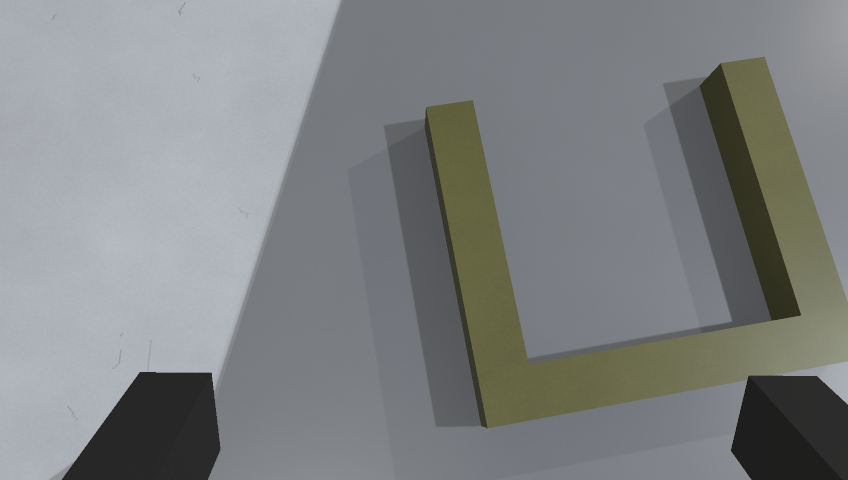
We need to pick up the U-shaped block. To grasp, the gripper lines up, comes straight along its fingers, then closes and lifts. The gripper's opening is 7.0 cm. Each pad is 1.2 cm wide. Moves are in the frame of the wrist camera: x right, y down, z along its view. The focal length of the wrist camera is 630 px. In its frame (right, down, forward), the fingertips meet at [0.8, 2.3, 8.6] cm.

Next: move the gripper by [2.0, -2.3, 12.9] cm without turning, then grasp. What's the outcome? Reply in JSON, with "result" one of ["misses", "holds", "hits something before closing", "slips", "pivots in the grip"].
{"result": "holds"}

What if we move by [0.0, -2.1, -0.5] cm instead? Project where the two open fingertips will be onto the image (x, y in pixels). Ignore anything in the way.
[205, 246] and [754, 252]

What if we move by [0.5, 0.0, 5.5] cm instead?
[322, 339] and [634, 341]
